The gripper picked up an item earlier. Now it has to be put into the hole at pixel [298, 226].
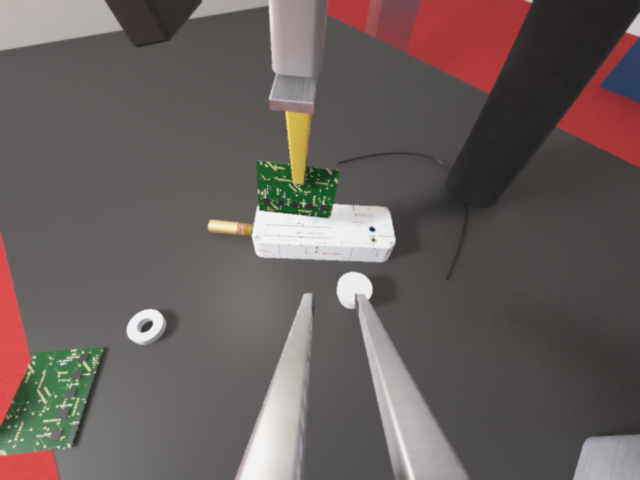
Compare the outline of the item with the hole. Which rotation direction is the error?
Clockwise
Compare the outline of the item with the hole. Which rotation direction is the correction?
Counterclockwise
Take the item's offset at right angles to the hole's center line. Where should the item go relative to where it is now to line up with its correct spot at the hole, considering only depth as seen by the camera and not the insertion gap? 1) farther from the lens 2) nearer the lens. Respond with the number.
1
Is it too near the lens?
Yes
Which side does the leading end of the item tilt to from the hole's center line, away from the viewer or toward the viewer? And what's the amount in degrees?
8° toward
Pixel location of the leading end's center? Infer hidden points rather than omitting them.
(295, 214)
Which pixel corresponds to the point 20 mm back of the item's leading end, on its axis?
(296, 198)
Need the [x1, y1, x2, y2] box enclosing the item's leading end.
[260, 210, 329, 218]
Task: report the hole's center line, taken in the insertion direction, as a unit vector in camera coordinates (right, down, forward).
[-0.06, 0.59, 0.81]
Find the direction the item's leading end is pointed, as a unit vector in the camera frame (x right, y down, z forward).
[-0.12, 0.70, 0.71]
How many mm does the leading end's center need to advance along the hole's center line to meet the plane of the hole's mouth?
29 mm
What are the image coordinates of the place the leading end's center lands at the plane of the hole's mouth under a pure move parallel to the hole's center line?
(295, 231)
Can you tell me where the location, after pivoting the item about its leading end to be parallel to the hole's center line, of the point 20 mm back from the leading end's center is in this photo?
(294, 200)
